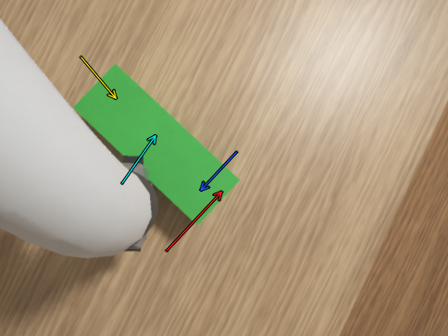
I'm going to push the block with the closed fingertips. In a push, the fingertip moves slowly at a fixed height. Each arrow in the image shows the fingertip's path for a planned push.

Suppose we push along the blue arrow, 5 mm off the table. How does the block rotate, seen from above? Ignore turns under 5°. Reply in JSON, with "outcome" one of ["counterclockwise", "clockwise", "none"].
{"outcome": "clockwise"}
